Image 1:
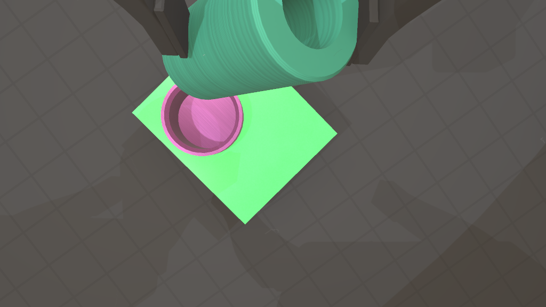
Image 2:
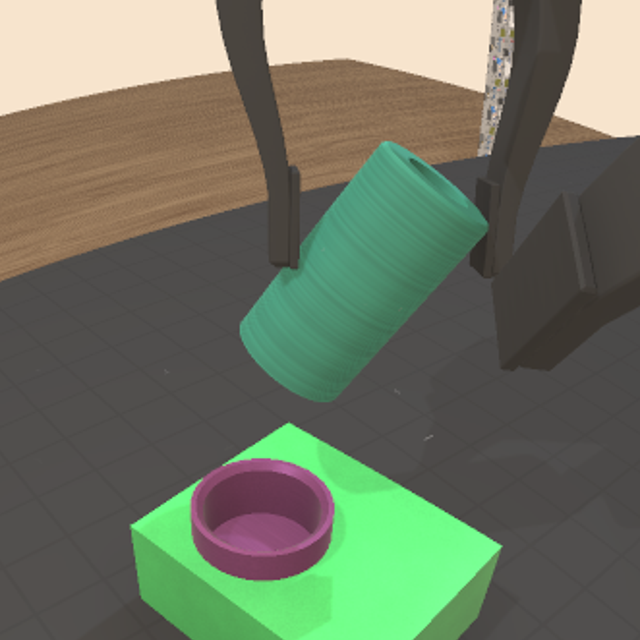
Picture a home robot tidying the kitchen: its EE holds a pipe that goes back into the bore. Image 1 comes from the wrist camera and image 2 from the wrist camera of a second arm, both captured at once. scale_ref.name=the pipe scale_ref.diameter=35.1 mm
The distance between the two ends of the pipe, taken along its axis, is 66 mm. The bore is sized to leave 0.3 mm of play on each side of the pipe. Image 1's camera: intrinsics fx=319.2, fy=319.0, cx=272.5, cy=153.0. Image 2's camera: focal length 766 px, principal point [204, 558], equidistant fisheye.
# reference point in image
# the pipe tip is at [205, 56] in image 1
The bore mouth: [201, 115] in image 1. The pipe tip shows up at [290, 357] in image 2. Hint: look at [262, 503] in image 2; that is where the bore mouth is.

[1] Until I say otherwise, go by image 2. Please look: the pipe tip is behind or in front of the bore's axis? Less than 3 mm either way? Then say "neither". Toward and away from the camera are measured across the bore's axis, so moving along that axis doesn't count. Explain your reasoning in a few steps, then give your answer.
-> Tip at [290, 357], bore at [262, 503]
Gap along the axis ≈ 37.7 mm
Pushed straight in, it lands at [286, 458]
Its miss has a component of 46.2 px away from the viewer
Scale that way ≈ 2.11 px/mm
Offset = 46.2 / 2.11 = 21.9 mm
So: behind

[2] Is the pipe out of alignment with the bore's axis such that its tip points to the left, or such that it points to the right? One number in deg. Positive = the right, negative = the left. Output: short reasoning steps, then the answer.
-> Tip at [290, 357]
50 mm back along its center line: [399, 228]
If it were straight, that would be at [295, 194]
The difference has a component of 106.0 px to the right
At about 3.87 px/mm, that's 106.0 / 3.87 = 27.4 mm
Its back end leans asin(27.4 / 50) = 33° that way, so its tip points to the left
So: -33
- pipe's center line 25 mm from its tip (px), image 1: [233, 43]
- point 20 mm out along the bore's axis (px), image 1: [193, 112]
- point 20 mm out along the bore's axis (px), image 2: [263, 451]
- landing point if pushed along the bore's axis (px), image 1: [217, 75]

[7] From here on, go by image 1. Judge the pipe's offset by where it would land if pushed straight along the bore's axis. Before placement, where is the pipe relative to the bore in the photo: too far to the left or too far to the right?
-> It's too far to the right.
